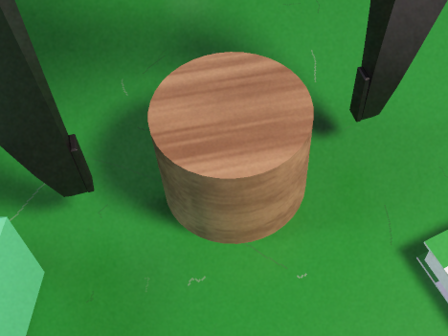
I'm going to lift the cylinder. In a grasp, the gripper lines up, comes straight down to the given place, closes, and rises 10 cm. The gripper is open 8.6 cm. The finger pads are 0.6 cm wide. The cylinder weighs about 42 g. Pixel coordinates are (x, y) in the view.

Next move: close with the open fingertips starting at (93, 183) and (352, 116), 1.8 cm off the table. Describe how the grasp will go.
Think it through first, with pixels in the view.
Way in: clear.
The fingers overlap it by 2.0 cm from their tips.
Width at the pads: 4.7 cm
Once gripped, the pads press on it head-on.
Weight: about 42 g
Center of mass: (234, 147), 0.1 cm horizontally from the middle of where it's gripped
The pads can hold that.
Answer: It's held firmly, and lifts cleanly.
